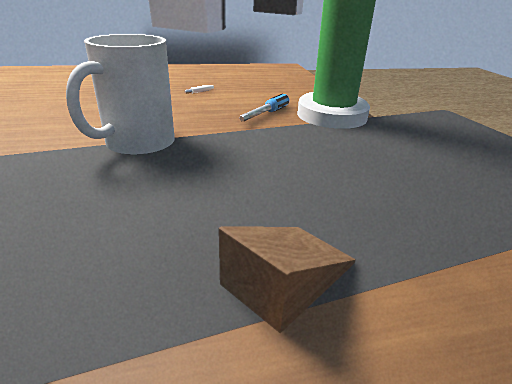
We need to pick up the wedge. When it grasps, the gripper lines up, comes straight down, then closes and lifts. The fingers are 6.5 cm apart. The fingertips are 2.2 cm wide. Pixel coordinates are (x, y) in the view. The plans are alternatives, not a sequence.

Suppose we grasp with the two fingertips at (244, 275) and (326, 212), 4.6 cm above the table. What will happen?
The fingers miss it, and close on air.

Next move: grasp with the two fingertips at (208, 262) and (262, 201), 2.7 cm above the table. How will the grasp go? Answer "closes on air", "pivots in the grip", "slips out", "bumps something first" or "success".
slips out

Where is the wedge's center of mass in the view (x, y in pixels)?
(280, 264)
